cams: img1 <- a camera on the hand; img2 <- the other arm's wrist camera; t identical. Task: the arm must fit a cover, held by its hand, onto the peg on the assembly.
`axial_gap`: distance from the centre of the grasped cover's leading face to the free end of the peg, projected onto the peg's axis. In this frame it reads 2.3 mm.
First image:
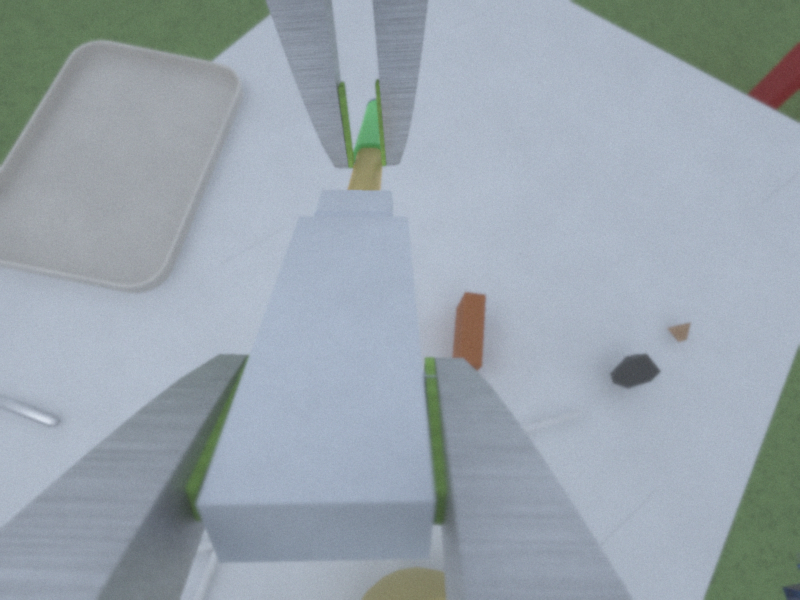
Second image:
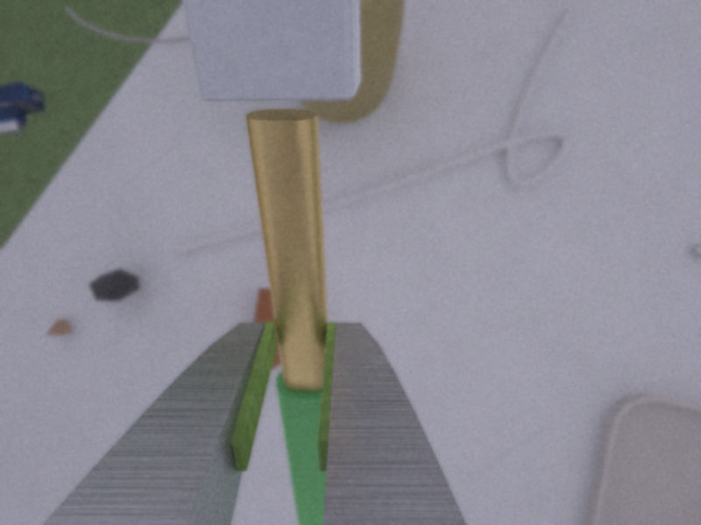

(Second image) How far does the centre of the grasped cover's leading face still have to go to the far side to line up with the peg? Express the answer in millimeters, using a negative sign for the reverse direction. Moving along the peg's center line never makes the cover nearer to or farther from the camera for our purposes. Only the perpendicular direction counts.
-1
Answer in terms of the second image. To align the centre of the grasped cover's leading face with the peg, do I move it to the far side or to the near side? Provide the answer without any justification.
Near side
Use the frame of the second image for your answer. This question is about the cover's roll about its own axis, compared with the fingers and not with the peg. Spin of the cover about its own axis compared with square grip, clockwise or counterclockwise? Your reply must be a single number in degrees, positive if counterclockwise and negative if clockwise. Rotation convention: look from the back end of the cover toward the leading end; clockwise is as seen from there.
0
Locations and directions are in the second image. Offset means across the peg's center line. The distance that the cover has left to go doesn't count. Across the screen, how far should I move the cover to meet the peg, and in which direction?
1 mm to the left
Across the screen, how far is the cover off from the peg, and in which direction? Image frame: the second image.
1 mm to the right
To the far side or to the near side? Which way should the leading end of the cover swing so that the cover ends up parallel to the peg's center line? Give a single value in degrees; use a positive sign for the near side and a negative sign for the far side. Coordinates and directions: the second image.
-3
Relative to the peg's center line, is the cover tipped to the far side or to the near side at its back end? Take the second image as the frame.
Far side
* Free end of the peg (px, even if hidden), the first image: (360,208)
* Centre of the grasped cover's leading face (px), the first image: (357,216)
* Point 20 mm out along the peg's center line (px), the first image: (354,244)
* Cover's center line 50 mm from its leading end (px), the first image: (340,361)
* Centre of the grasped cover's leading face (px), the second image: (288,91)
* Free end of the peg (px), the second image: (281,114)
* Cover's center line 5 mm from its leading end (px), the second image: (283,43)
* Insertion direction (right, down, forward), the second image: [0.01, 0.83, 0.55]
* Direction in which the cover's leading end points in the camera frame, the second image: [0.02, 0.86, 0.51]
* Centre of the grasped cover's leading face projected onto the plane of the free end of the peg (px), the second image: (290,112)
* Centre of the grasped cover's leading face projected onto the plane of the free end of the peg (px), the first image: (358,213)
